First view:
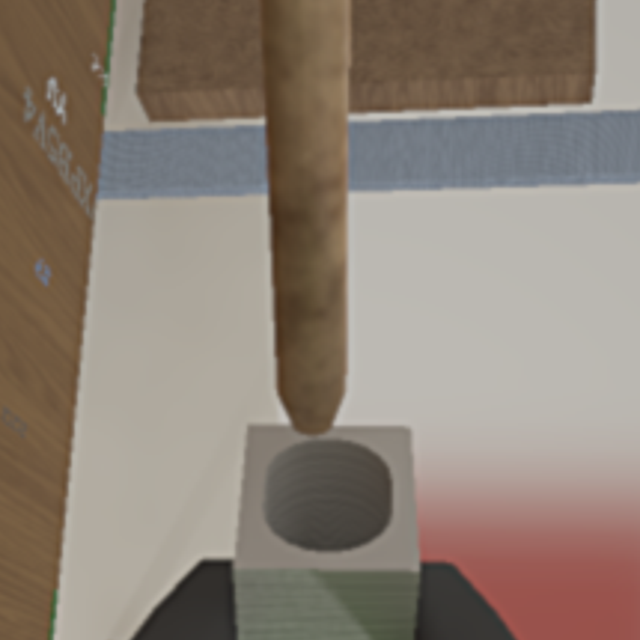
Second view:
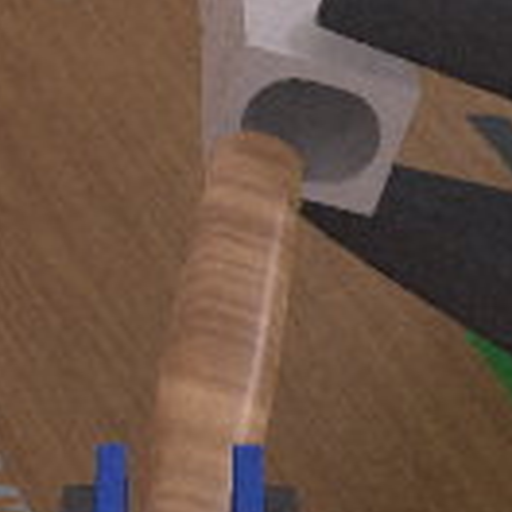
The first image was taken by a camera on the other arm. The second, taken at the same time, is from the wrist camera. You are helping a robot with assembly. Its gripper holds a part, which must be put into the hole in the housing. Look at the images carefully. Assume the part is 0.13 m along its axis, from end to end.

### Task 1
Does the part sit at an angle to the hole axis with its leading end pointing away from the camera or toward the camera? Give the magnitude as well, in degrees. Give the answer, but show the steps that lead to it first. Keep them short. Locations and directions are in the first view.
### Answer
If it were straight, the part would be seen about 53° from end-on
It's seen about 59° from end-on
Its back end leans 59 - 53 = 6° away from the camera, so its leading end points toward the camera
=> 6° toward
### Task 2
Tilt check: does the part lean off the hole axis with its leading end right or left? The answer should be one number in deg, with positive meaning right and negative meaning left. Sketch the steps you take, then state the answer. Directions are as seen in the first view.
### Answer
Leading end at (313, 418)
30 mm back along its center line: (306, 63)
If it were straight, that would be at (314, 79)
The difference has a component of 8.2 px left
At about 13.79 px/mm, that's 8.2 / 13.79 = 0.6 mm
Its back end leans asin(0.6 / 30) = 1° that way, so its leading end points right
=> 1
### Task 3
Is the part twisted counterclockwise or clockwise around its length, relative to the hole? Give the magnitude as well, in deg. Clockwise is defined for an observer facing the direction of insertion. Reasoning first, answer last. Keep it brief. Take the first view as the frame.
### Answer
Across its leading end, its midline runs from (292, 417) to (333, 418)
Matched to the hole, that would run from (292, 418) to (333, 418)
So it's rolled about 1° clockwise
=> 1° clockwise
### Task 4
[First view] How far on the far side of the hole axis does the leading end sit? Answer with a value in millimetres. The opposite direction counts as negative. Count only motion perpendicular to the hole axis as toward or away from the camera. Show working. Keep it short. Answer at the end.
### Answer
The first view: leading end at (313, 418), hole at (328, 492)
The second view: leading end at (260, 149), hole at (310, 132)
Let g be the gap along the axis, d the offset away from the first view's camera, and s the offset to the right in the first view
s ≈ -1.4 mm
In the first view it looks 6.7 mm out along the axis: 0.75 g + 0.66 d + 0.01 s = 6.7
In the second view it looks -5.5 mm across the axis (right is positive): -0.91 d + 0.41 s = -5.5
Solving: g = 4.2 mm, d = 5.4 mm
=> 5.4
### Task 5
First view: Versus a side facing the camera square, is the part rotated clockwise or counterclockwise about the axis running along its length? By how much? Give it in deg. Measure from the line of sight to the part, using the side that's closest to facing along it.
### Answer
3° clockwise
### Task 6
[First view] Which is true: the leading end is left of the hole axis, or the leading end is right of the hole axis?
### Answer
left
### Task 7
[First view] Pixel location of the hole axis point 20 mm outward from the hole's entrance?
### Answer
(331, 296)
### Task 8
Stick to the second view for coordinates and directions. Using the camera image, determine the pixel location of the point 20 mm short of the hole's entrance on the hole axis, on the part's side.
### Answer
(322, 221)
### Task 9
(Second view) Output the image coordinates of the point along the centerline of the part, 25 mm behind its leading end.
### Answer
(239, 264)
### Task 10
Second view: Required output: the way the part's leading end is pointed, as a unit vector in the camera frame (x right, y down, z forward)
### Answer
[0.10, -0.52, 0.85]
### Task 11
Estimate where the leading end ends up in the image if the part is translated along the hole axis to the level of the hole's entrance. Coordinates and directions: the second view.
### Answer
(259, 131)
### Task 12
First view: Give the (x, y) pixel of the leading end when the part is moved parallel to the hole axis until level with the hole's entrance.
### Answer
(312, 454)
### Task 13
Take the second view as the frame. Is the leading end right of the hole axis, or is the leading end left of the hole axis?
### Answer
left
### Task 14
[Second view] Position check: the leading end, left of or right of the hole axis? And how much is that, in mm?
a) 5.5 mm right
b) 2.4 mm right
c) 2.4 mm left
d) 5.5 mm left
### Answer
d
